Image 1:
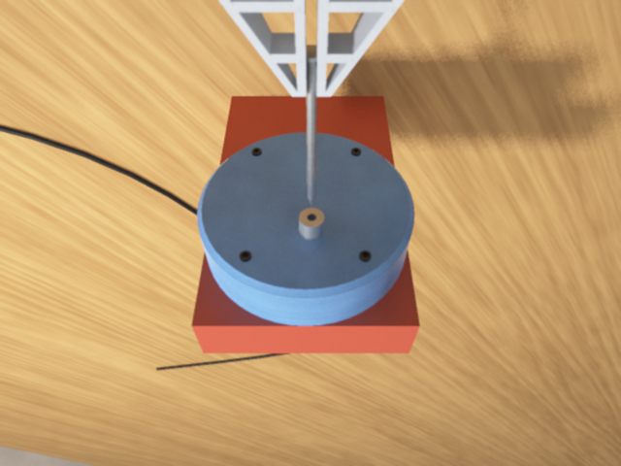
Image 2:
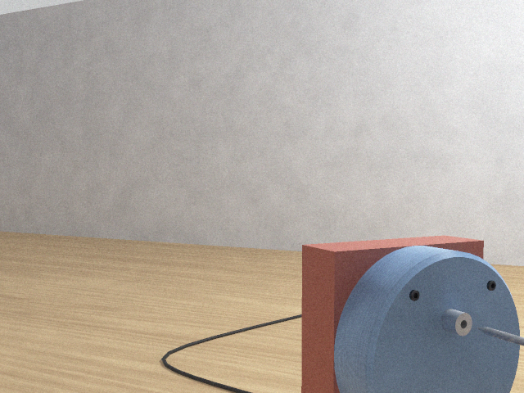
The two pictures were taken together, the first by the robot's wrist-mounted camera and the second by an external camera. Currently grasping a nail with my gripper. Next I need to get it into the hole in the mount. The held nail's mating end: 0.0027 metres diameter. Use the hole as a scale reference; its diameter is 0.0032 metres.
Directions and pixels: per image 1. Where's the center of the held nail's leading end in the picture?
[311, 205]
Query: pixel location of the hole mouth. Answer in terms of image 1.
[311, 217]
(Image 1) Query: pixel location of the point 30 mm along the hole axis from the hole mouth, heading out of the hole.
[311, 151]
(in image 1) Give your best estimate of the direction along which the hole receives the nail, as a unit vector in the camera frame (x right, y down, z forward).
[0.00, 0.62, 0.78]
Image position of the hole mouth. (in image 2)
[463, 324]
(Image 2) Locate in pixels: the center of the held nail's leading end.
[477, 328]
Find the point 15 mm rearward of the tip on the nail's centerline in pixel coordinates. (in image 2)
[513, 338]
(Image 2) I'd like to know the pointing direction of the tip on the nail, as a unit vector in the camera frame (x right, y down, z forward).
[-0.46, -0.03, 0.89]
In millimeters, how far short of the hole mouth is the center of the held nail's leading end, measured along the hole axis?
6.5 mm
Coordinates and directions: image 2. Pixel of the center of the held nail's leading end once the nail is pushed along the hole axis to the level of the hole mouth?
[463, 323]
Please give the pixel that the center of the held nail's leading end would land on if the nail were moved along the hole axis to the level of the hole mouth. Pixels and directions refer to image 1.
[311, 217]
